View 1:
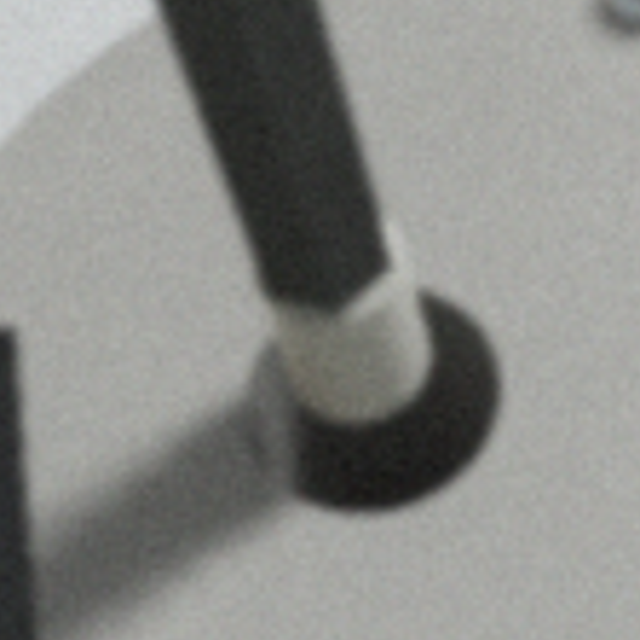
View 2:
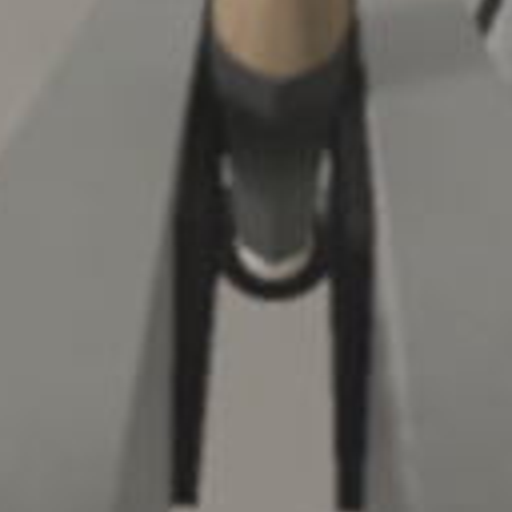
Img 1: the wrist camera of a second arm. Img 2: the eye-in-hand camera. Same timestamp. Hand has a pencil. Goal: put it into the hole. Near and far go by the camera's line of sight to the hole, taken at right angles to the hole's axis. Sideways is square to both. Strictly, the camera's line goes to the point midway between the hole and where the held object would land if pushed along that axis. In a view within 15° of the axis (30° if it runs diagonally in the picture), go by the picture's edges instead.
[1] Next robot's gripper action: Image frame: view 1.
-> It's lined up and straight, so slide it straight in.
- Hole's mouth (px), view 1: (372,396)
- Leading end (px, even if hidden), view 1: (362,368)
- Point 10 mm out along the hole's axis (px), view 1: (344,311)
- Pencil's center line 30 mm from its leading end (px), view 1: (264,71)
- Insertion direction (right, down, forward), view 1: [0.00, 0.51, 0.86]
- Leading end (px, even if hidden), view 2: (274,242)
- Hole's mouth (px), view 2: (274,233)
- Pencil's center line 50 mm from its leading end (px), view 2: (276,181)
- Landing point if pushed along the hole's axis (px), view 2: (274,244)
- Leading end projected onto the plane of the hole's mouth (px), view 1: (366,380)
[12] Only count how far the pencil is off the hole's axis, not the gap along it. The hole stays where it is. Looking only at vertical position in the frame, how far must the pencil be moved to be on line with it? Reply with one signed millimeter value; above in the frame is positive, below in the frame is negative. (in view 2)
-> +1.1 mm
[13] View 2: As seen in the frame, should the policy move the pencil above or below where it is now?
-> Above
